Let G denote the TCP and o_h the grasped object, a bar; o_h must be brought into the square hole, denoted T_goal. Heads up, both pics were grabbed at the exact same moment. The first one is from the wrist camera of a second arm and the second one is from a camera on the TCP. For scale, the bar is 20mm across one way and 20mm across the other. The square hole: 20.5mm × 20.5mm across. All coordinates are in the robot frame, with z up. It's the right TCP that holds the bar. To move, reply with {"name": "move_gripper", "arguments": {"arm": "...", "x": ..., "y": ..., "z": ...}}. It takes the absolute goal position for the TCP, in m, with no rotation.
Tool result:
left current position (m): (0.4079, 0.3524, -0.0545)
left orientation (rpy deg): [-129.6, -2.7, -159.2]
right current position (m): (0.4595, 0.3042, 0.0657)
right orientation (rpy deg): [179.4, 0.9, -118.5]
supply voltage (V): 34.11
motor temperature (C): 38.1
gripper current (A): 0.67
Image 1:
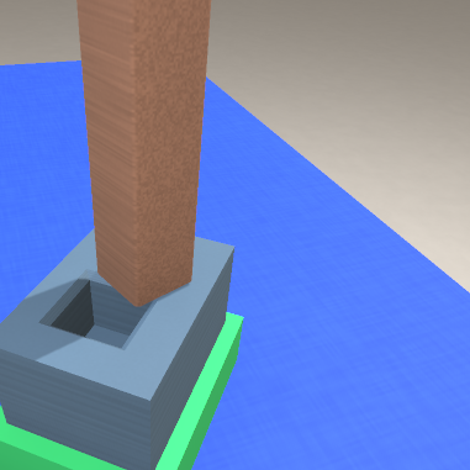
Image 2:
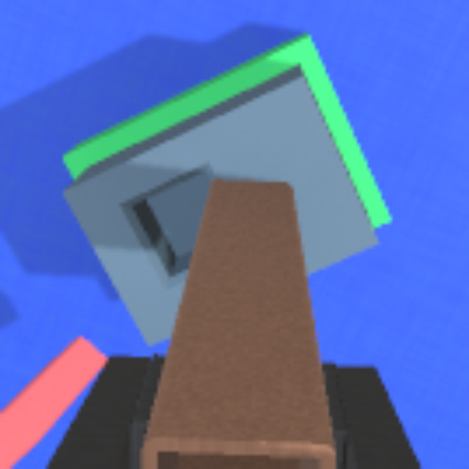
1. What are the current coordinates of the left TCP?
(0.4079, 0.3524, -0.0545)
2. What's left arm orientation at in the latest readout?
[-129.6, -2.7, -159.2]
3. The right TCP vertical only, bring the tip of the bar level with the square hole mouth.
{"name": "move_gripper", "arguments": {"arm": "right", "x": 0.4595, "y": 0.3042, "z": 0.0646}}
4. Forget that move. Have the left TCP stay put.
{"name": "move_gripper", "arguments": {"arm": "left", "x": 0.4079, "y": 0.3524, "z": -0.0545}}
